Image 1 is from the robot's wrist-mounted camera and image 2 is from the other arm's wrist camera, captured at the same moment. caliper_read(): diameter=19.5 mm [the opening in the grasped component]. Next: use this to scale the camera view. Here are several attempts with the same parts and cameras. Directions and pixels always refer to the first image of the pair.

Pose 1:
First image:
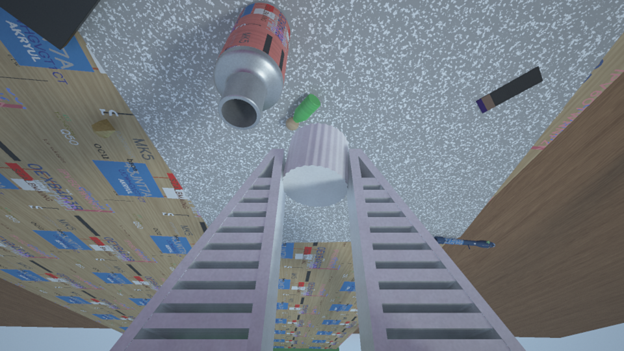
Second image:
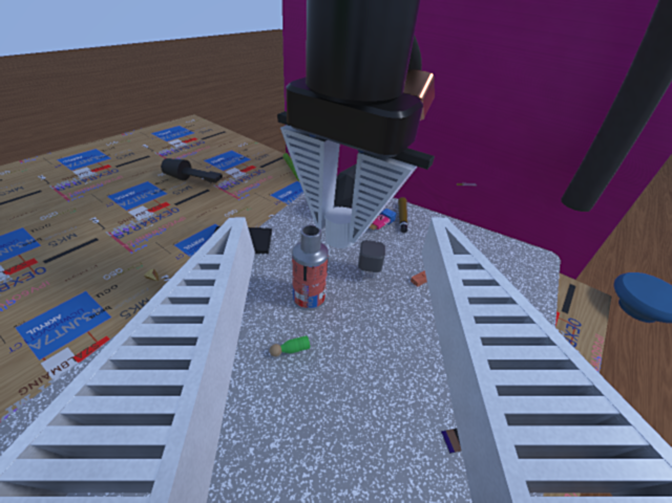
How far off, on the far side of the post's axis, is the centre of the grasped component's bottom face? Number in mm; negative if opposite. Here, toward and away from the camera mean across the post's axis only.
0.8
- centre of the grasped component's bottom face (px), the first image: (319, 146)
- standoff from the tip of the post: 11.6 mm

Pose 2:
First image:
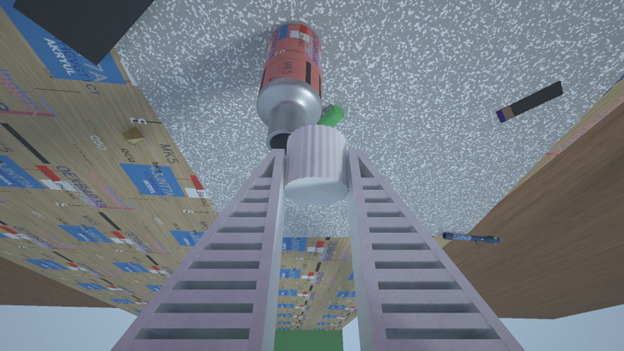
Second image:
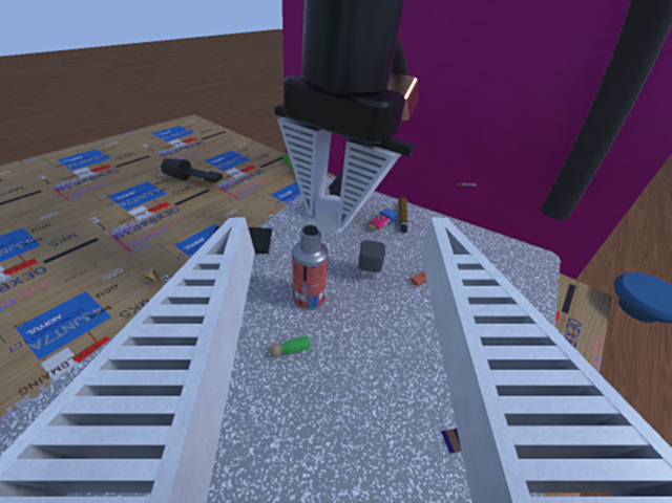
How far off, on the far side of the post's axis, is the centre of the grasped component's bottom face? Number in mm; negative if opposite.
-9.6
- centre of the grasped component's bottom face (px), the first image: (316, 143)
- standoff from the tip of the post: 7.4 mm

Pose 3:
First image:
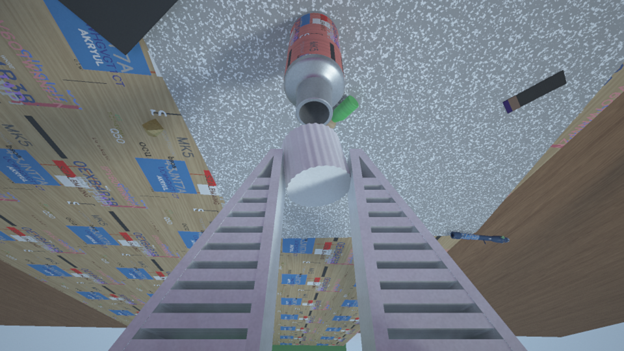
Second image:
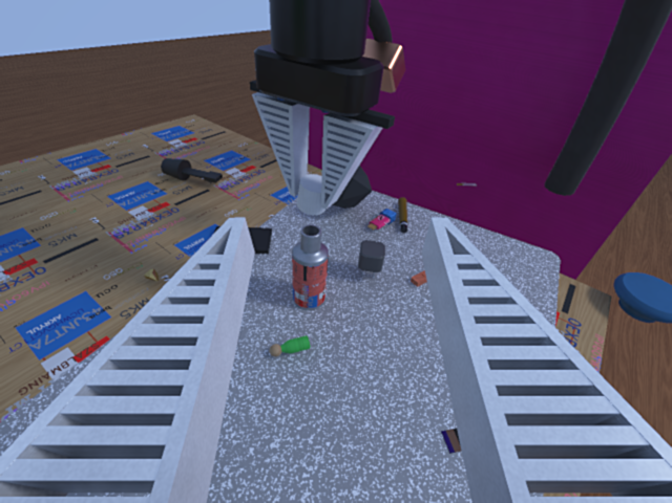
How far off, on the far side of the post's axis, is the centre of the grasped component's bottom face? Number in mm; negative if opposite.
-1.6
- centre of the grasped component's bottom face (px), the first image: (310, 146)
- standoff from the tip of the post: 24.2 mm

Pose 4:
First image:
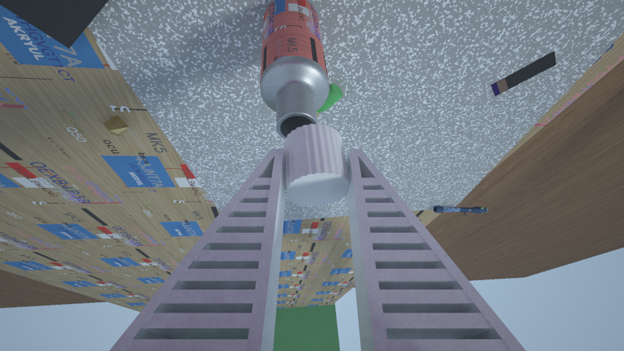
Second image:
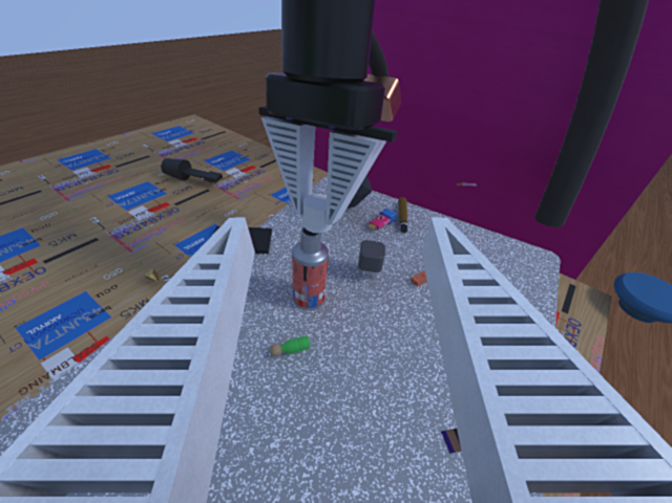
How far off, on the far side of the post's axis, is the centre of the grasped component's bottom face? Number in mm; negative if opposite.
0.2
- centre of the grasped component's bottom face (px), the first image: (312, 144)
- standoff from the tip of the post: 9.5 mm
